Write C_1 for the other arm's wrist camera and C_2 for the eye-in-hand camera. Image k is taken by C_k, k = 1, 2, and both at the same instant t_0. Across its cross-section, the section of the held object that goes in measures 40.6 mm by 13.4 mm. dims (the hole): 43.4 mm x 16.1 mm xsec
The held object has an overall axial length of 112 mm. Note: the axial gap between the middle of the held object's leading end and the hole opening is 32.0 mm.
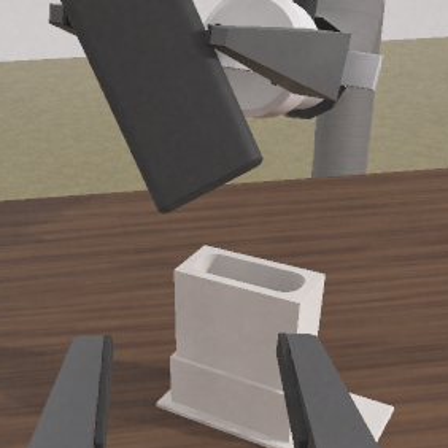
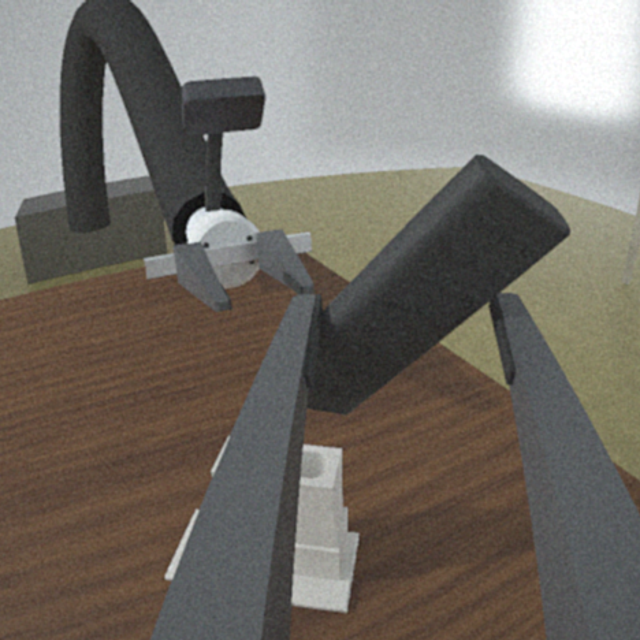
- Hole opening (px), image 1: (248, 272)
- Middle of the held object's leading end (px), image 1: (211, 188)
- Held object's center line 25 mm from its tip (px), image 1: (180, 121)
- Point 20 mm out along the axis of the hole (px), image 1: (251, 222)
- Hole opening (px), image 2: (277, 460)
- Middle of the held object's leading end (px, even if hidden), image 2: (307, 395)
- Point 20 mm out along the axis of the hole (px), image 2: (272, 423)
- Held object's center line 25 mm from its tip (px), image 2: (343, 362)
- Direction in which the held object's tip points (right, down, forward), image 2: [-0.62, 0.55, 0.56]
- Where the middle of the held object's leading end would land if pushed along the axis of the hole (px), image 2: (311, 456)
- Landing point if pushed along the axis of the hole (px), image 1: (210, 269)
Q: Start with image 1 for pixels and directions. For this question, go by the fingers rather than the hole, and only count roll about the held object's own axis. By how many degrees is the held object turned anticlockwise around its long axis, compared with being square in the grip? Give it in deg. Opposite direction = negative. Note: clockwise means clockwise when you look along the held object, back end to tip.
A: 14
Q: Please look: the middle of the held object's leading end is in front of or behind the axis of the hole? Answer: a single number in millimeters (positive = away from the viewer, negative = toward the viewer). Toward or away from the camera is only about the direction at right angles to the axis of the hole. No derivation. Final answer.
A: 1.5
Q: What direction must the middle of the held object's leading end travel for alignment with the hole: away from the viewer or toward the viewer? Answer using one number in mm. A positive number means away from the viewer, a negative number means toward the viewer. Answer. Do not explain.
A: -1.5
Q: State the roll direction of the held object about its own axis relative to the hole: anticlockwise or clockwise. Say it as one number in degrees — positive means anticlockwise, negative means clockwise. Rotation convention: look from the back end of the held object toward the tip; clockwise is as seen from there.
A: 26
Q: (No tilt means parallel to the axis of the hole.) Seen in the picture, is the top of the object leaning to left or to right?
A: left
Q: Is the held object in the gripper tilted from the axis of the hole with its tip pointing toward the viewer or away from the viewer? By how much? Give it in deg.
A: 30 degrees toward
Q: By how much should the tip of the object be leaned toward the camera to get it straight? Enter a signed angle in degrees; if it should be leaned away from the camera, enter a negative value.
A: -30°
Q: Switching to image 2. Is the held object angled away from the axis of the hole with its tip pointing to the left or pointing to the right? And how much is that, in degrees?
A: 31 degrees left
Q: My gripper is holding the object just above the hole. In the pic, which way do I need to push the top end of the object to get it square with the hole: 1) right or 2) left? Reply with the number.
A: 2
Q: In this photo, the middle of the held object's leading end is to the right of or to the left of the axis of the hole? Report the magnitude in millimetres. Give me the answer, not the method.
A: 14.5 mm right
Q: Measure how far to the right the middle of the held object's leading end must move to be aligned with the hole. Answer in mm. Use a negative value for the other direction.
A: -14.5
